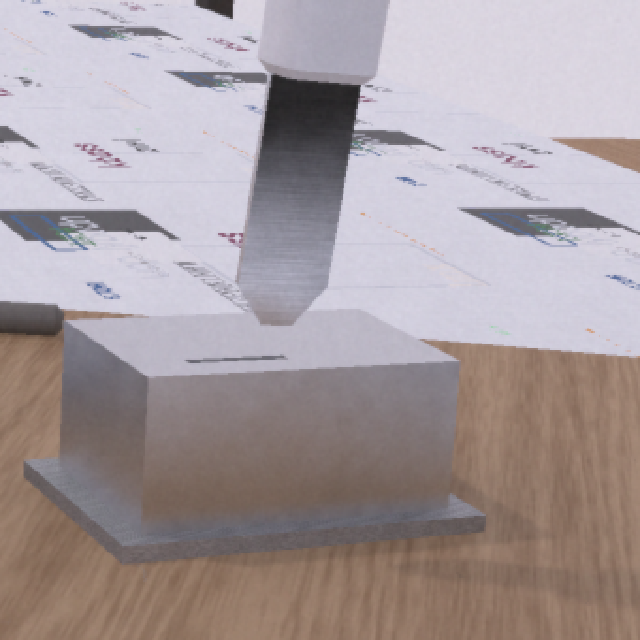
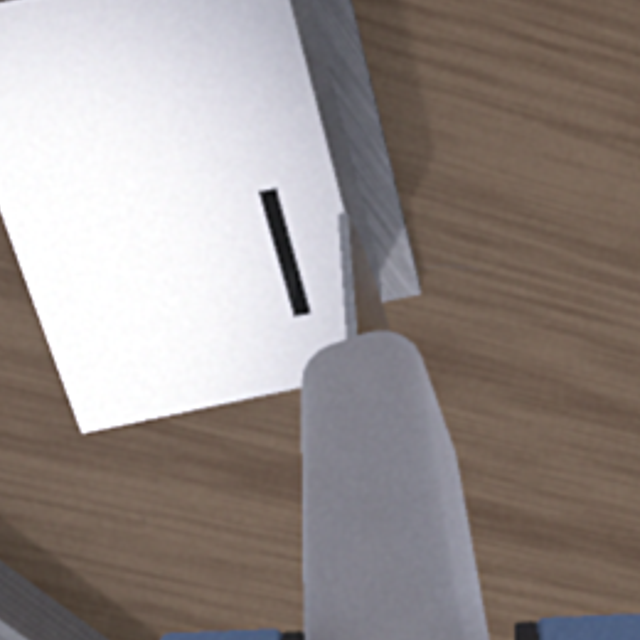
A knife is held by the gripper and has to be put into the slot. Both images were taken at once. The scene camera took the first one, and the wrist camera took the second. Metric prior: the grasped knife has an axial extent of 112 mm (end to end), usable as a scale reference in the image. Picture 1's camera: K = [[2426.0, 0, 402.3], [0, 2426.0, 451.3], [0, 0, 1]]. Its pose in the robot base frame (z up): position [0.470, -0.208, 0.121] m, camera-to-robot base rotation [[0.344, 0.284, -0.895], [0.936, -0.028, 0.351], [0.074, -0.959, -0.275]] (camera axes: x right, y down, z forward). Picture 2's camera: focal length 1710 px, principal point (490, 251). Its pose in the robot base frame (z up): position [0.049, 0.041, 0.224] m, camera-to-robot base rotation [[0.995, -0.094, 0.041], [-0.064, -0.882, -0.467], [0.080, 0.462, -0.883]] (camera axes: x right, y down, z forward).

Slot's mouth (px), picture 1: (236, 359)
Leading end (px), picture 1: (275, 324)
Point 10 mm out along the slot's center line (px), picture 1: (239, 309)
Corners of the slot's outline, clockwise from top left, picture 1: (184, 359), (282, 355), (288, 358), (189, 363)
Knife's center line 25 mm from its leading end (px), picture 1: (296, 196)
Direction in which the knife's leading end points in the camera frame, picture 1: [-0.17, 0.95, 0.27]
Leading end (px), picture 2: (363, 254)
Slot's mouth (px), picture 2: (285, 253)
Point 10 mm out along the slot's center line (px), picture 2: (283, 287)
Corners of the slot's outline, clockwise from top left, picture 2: (258, 191), (276, 187), (311, 313), (293, 317)
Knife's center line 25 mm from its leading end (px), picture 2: (371, 331)
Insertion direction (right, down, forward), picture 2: [-0.08, -0.46, 0.88]
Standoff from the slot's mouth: 10 mm
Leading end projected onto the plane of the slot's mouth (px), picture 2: (362, 223)
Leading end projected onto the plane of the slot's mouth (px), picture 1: (272, 373)
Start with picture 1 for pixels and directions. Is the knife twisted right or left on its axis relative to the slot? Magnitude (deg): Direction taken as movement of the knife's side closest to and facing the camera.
5 deg right
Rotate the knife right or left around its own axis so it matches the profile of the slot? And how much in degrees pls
5 deg left
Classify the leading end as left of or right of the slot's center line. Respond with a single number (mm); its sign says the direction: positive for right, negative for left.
7
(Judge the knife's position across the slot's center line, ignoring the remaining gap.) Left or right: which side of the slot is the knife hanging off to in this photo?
right
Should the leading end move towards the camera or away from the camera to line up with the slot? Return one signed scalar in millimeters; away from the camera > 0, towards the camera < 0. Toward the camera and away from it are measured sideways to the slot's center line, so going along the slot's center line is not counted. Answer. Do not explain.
10
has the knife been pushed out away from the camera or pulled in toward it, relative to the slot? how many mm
pulled in toward the camera, 10 mm
